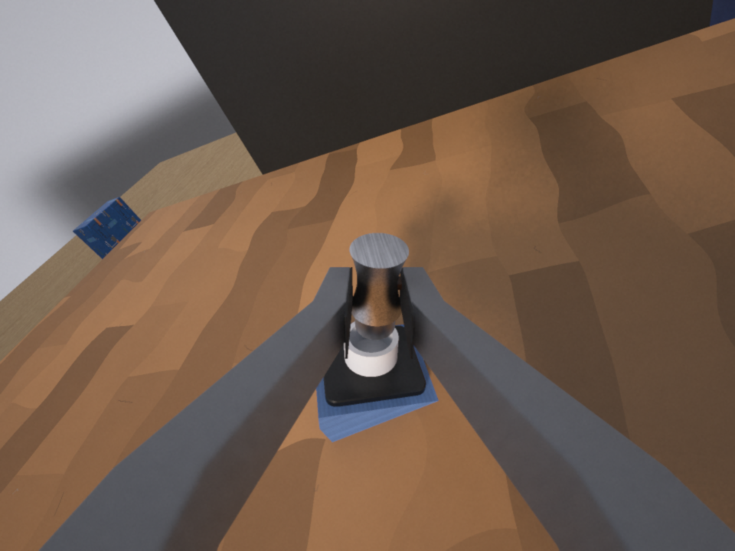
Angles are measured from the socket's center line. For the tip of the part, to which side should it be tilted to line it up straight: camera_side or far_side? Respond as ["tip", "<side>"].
["tip", "camera_side"]
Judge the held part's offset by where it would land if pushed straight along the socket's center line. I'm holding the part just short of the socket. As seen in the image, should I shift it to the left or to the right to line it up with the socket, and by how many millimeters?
To the left, 1 mm
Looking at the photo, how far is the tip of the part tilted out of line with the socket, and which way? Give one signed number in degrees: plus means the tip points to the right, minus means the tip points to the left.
-2°
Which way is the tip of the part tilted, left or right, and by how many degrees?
Left, 2 degrees
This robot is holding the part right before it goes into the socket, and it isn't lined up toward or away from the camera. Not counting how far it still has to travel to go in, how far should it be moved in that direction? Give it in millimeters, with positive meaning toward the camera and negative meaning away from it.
-2 mm
